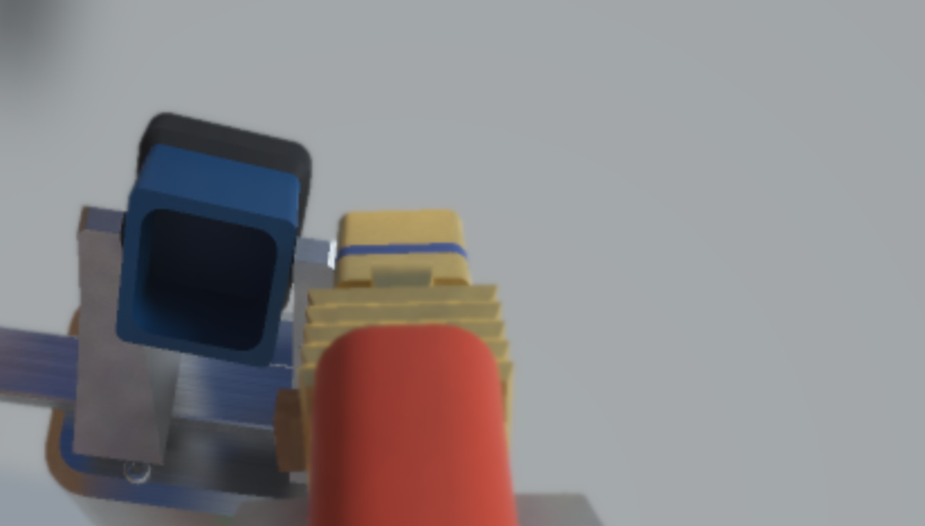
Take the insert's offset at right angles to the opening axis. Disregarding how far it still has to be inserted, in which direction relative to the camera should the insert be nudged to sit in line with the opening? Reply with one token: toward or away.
away
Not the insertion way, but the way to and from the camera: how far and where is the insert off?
4.8 mm too close to the camera
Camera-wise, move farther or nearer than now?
Farther
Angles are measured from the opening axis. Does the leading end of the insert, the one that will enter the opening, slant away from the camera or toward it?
toward
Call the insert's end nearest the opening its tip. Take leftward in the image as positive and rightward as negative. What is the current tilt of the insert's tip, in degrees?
-2°
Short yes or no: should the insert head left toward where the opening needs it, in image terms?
Yes
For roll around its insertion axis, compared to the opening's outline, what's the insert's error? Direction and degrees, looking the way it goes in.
Counterclockwise 15°
